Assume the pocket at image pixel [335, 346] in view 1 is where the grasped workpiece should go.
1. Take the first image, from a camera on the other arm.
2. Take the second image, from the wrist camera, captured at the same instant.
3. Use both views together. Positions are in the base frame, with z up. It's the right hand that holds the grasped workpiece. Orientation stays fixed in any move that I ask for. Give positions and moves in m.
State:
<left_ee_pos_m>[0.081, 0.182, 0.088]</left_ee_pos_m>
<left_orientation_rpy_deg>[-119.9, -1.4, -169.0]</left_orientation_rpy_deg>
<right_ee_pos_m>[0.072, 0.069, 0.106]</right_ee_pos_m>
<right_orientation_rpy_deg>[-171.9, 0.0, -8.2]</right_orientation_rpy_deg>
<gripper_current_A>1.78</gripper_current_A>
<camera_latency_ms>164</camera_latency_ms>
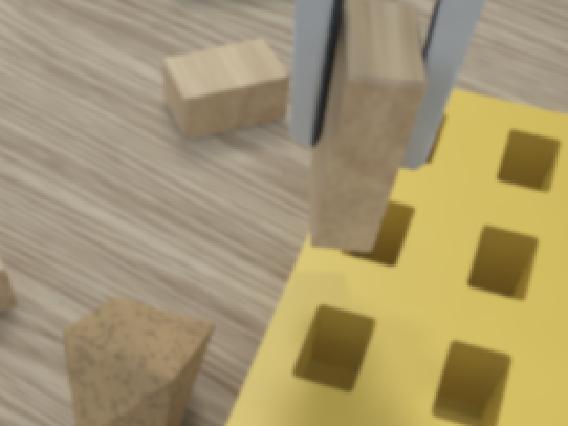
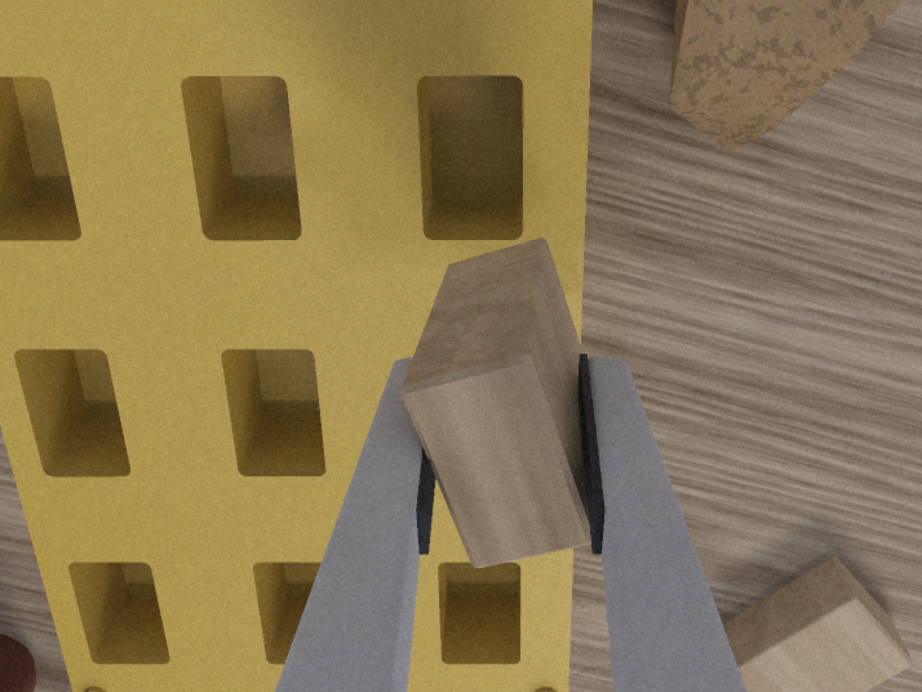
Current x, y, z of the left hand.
[0.081, 0.182, 0.088]
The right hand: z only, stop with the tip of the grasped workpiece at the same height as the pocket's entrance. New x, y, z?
[0.072, 0.069, 0.078]
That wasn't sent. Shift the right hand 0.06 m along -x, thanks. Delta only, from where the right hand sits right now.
[-0.060, 0.000, 0.000]
